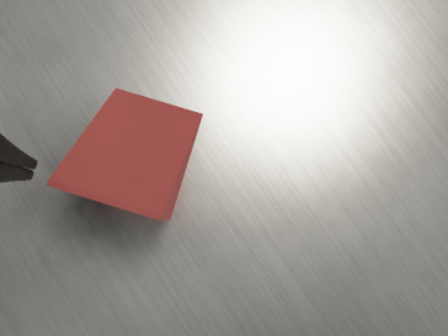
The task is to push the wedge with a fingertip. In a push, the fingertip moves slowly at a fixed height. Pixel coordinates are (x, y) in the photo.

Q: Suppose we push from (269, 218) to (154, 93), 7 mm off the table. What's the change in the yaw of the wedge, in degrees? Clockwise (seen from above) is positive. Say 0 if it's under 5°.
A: -41
